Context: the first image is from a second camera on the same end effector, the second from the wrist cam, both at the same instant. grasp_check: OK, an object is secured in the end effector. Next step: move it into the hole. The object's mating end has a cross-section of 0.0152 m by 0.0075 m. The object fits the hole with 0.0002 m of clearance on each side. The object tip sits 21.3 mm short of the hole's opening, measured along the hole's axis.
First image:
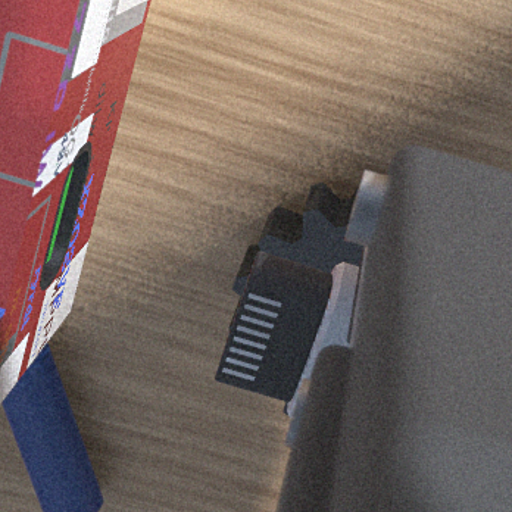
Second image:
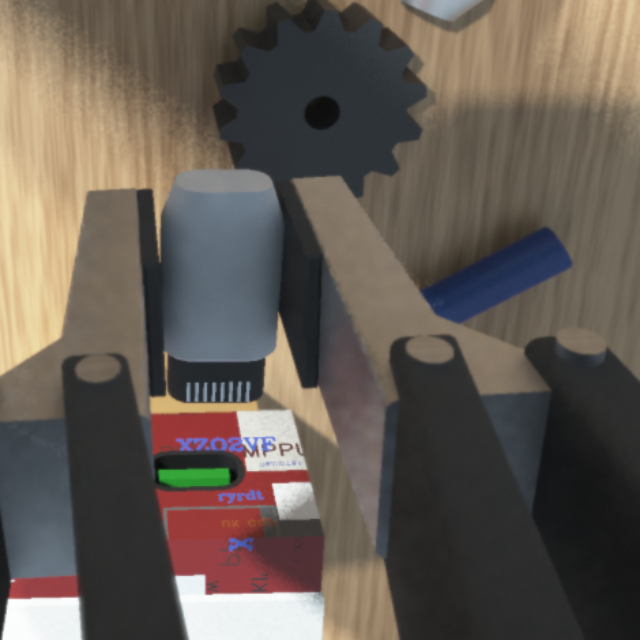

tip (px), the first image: (235, 315)
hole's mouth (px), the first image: (66, 216)
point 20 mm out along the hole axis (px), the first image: (239, 266)
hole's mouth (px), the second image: (193, 470)
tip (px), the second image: (214, 389)
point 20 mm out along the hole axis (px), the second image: (193, 374)
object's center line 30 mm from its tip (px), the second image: (222, 216)
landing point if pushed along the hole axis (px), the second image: (214, 494)
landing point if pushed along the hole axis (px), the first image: (41, 259)
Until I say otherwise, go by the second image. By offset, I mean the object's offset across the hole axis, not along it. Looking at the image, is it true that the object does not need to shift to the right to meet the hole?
Yes
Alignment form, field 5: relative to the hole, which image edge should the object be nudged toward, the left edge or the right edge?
Left edge
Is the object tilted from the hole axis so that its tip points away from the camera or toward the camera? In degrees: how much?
toward, 1.8 deg
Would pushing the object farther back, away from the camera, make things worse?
No
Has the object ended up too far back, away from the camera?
No
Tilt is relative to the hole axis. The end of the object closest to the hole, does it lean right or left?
It leans left.
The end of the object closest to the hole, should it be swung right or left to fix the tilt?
It should be swung right.
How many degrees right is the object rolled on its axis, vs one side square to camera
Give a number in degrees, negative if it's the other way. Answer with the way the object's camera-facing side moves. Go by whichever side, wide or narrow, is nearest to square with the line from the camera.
7.4
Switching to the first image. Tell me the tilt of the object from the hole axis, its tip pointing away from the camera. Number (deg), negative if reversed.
-2.3
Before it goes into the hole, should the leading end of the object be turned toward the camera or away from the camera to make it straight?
away
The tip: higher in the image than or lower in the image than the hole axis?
lower
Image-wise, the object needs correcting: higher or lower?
Higher
